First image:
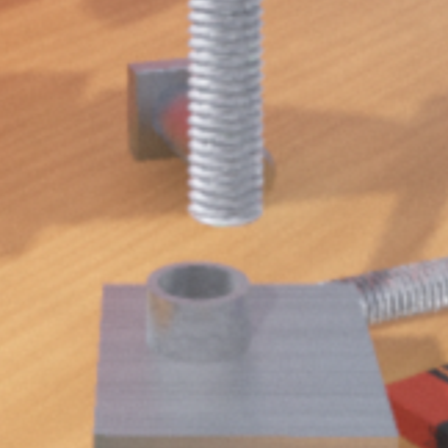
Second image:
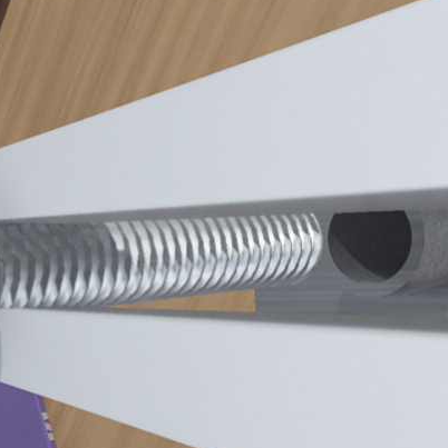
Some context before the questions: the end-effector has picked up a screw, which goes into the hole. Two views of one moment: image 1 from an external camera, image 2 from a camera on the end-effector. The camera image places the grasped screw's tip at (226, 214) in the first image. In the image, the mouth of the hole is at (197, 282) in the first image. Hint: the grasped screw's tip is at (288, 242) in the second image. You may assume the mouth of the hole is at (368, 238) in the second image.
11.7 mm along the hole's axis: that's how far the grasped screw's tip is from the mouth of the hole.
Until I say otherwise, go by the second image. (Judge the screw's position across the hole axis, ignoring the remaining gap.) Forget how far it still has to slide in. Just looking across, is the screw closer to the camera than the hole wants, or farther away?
farther away
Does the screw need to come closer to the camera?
Yes.
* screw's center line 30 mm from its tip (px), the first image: (225, 33)
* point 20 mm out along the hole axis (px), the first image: (197, 167)
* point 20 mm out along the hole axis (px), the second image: (278, 239)
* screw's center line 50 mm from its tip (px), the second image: (10, 265)
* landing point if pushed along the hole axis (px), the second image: (339, 240)
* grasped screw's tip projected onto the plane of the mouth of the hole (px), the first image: (226, 282)
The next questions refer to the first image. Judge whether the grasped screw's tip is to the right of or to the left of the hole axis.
right
